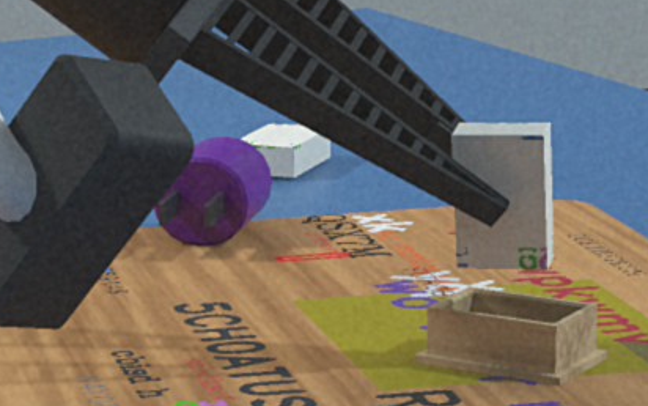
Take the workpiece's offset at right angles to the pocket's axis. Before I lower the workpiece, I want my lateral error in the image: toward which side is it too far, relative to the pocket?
The left.
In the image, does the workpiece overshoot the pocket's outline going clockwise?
No.
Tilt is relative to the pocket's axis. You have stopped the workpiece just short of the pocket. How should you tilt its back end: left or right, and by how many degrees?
Right, 3°
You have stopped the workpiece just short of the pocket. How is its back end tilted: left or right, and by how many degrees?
Left, 3°
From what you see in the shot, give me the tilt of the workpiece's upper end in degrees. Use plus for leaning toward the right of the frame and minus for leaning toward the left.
-3°
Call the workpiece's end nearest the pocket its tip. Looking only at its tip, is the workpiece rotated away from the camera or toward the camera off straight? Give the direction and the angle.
Away from the camera, 5°
